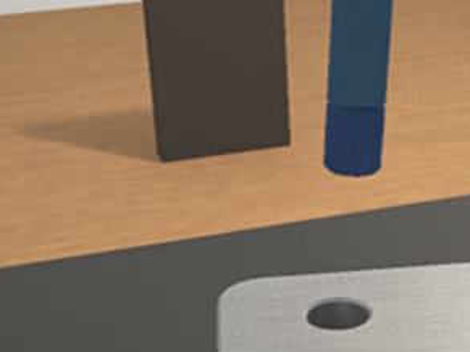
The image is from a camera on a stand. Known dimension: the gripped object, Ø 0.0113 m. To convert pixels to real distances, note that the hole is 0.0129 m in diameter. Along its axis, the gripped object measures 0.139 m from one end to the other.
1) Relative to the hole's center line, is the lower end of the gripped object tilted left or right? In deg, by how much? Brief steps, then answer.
Lower end at (351, 170)
20 mm back along its center line: (358, 67)
If it were straight, that would be at (349, 69)
The difference has a component of 9.1 px right
At about 5.37 px/mm, that's 9.1 / 5.37 = 1.7 mm
Its upper end leans asin(1.7 / 20) = 5° that way, so its lower end points left
Final answer: left, 5 degrees

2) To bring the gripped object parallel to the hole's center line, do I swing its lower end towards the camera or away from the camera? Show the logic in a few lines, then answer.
If it were straight, the gripped object would be seen about 70° from end-on
It's seen about 73° from end-on
Its upper end leans 73 - 70 = 3° away from the camera, so its lower end points towards the camera
Final answer: away

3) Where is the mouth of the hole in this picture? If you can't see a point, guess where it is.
(337, 313)

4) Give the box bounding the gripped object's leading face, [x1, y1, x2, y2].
[327, 163, 376, 177]

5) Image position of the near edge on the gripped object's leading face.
(352, 177)

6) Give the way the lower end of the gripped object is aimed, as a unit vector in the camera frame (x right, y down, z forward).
[-0.04, 0.95, 0.30]

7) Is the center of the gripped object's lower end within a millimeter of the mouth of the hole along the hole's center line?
no

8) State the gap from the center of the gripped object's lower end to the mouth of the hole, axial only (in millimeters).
31.1 mm

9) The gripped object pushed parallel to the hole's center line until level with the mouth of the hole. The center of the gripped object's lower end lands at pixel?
(355, 313)
